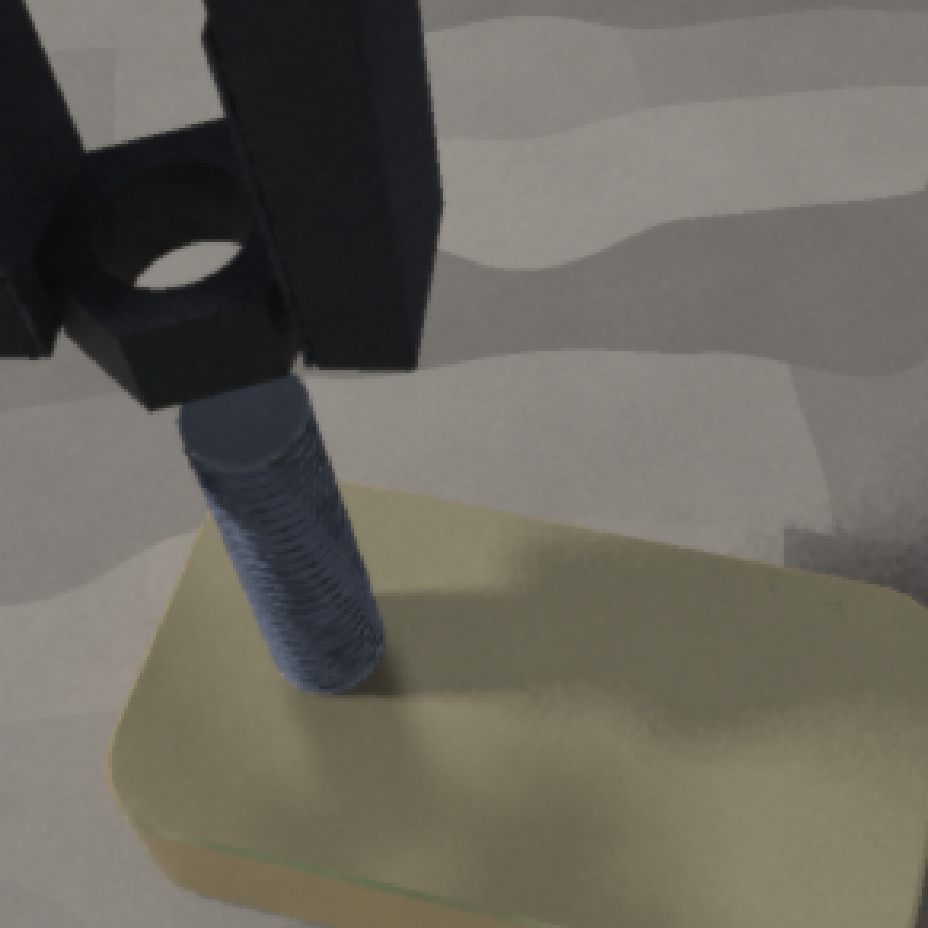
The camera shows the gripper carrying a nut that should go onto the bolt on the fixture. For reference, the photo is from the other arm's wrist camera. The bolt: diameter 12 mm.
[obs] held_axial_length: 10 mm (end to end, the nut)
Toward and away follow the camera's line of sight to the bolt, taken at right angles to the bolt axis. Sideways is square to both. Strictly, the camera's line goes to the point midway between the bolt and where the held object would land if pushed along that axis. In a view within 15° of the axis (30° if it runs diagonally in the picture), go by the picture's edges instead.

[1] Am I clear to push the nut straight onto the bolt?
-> Yes. It's lined up and straight, so guide it straight on.
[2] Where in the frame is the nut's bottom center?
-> x=202, y=302
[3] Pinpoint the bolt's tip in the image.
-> x=242, y=410
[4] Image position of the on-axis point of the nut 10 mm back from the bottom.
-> x=173, y=224
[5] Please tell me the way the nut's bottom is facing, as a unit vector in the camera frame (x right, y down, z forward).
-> [0.08, 0.61, 0.79]
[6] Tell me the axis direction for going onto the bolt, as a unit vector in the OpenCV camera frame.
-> [0.08, 0.61, 0.79]
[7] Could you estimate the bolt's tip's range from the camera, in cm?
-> 17.7 cm
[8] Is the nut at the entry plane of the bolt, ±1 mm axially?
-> No
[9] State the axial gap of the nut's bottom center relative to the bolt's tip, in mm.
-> 16
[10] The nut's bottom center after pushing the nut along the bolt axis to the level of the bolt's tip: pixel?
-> x=242, y=409
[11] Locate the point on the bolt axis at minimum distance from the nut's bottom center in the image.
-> x=202, y=302
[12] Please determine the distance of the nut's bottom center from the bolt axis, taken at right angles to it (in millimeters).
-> 0
